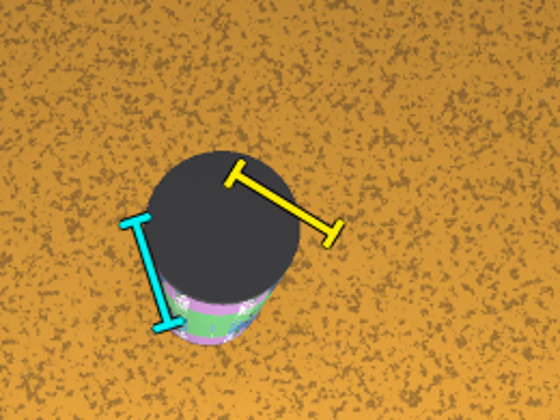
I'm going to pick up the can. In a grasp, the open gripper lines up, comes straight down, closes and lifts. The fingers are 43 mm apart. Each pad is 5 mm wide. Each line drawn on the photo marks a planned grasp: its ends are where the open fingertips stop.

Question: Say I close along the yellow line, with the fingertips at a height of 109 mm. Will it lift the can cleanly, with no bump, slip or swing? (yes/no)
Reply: no
